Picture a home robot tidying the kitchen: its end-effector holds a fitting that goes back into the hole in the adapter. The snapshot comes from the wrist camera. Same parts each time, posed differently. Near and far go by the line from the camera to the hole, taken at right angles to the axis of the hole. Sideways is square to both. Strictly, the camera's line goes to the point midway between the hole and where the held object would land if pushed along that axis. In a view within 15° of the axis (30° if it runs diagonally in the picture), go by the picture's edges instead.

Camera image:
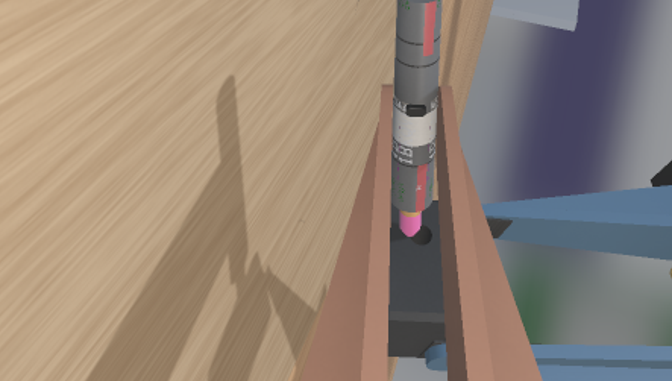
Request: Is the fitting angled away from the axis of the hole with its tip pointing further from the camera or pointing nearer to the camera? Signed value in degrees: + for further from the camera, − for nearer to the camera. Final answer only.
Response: -11
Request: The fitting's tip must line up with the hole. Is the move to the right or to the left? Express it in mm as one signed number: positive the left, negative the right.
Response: -2.8

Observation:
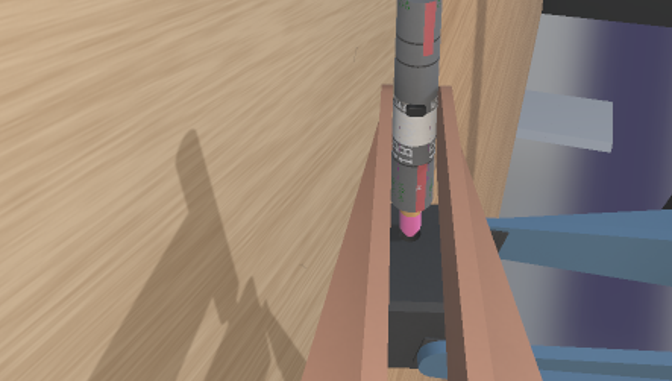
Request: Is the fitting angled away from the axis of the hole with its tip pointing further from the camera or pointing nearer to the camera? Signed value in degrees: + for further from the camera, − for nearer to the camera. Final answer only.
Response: 0
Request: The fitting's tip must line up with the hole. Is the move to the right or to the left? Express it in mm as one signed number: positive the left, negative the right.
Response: 0.0

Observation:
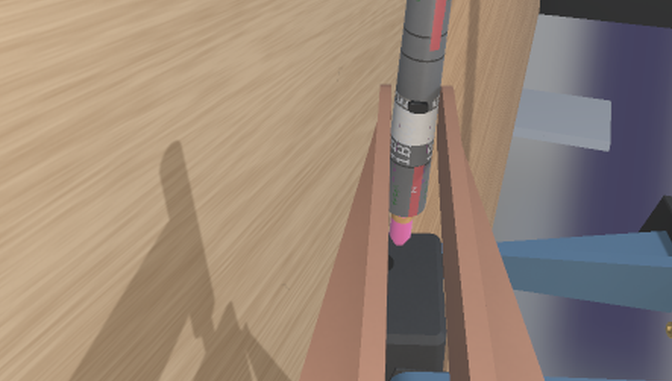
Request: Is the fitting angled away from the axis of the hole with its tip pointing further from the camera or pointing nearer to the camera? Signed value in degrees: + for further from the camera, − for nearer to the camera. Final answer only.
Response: -5
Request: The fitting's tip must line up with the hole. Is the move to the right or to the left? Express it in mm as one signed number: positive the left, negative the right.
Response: +3.8

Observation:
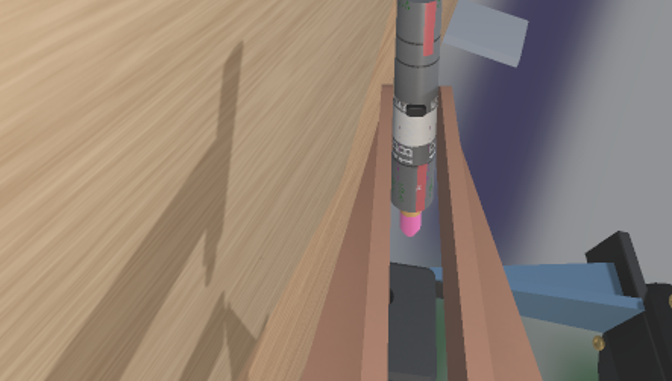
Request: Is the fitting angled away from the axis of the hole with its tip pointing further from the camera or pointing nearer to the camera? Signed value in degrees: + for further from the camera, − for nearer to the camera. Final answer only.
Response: -5

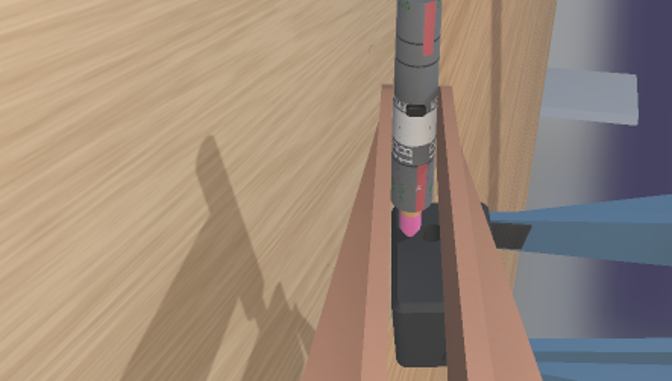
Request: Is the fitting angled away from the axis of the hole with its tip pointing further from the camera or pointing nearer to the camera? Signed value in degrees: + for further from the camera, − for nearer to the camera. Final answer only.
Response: -1
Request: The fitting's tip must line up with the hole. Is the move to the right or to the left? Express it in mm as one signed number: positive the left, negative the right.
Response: -5.5

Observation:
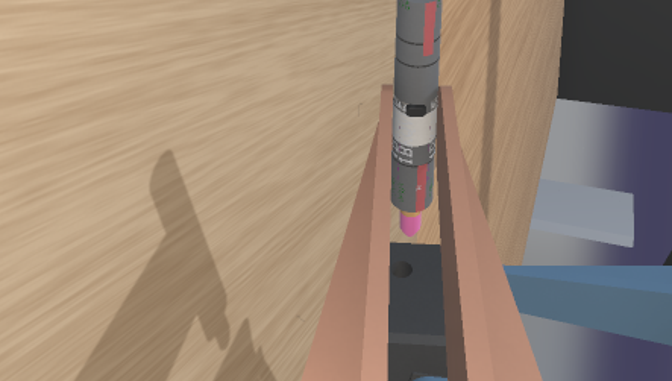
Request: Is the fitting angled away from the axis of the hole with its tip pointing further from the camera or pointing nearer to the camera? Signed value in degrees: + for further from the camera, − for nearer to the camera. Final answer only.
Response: +7
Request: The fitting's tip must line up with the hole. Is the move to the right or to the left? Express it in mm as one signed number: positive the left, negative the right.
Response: +1.7

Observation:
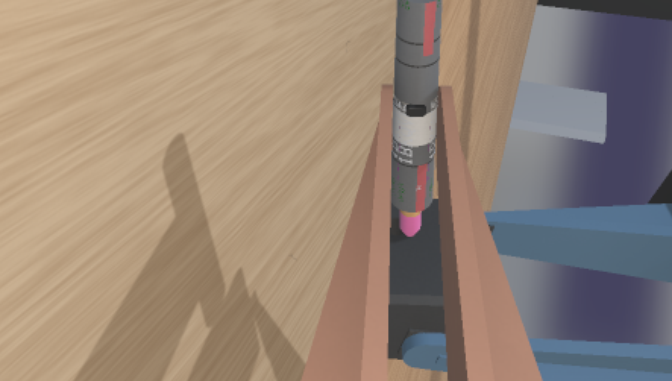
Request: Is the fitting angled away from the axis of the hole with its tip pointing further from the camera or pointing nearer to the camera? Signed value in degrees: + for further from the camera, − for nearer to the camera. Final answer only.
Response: -1
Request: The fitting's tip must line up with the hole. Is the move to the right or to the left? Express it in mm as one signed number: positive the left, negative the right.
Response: +3.4

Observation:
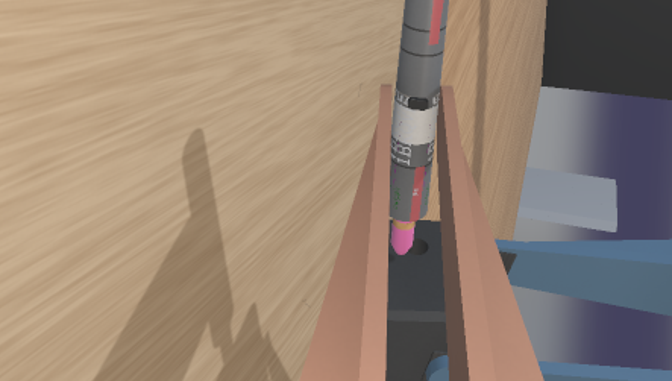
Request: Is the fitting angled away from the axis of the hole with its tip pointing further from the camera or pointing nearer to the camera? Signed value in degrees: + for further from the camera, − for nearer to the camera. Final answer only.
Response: -3
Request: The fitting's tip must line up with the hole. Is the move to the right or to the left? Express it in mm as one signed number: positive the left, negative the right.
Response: -3.9
